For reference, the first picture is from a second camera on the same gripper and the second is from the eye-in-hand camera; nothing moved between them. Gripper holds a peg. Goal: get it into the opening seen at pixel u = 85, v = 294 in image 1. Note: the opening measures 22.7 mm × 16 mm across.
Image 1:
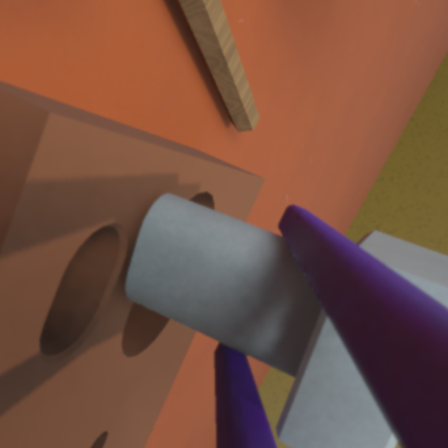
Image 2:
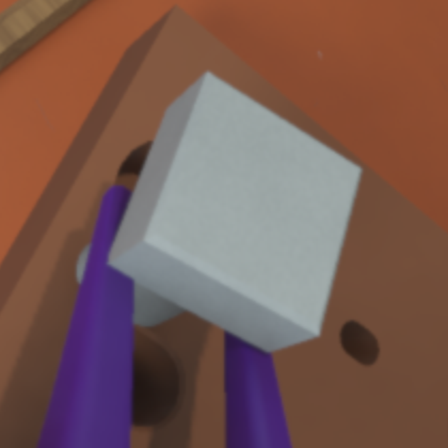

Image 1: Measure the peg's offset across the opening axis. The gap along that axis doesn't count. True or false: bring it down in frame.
True
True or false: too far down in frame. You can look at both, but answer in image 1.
False
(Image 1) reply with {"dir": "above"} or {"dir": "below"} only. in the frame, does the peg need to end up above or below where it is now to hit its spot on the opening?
{"dir": "below"}
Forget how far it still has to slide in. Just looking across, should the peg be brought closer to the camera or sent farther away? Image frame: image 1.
closer
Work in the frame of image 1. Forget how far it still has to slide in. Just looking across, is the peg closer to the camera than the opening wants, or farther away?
farther away
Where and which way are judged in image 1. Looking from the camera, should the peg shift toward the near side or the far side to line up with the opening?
Near side
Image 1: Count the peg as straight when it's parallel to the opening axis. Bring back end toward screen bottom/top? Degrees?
Toward screen bottom, 4°
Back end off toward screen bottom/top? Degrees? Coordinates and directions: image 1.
Toward screen top, 4°
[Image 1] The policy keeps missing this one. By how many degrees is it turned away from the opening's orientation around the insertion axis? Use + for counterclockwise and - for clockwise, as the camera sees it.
5°
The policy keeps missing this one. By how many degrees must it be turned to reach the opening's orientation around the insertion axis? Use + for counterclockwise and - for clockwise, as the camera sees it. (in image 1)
-5°
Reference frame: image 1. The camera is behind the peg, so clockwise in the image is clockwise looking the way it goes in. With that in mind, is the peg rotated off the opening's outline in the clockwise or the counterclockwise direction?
It's rotated off in the counterclockwise direction.
